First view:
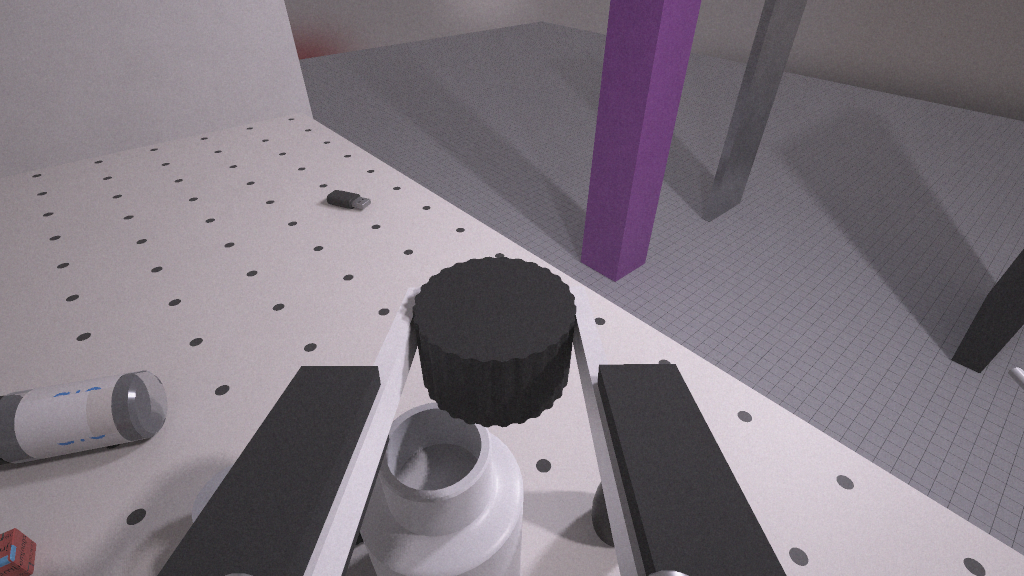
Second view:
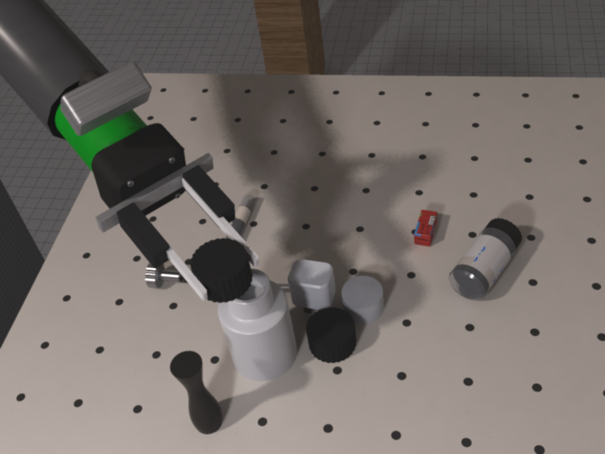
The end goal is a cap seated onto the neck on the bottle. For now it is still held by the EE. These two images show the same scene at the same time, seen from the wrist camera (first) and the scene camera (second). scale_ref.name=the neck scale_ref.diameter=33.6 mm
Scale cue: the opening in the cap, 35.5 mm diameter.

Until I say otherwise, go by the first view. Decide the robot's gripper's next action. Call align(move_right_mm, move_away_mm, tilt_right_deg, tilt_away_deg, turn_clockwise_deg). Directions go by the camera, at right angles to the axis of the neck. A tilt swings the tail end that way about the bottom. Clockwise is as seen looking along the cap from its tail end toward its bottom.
align(-19.1, -3.5, 0, 0, 0)
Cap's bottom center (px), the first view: (496, 366)
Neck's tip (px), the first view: (434, 446)
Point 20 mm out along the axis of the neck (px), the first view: (427, 402)
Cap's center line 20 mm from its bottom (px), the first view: (495, 309)
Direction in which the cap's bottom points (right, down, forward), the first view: [-0.01, 0.78, 0.62]
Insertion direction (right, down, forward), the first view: [-0.01, 0.78, 0.62]
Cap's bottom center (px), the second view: (224, 280)
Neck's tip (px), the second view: (247, 285)
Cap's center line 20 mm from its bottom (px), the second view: (219, 261)
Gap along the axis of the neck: 27 mm
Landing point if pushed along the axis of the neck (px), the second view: (231, 304)
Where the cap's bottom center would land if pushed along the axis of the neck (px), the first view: (497, 428)
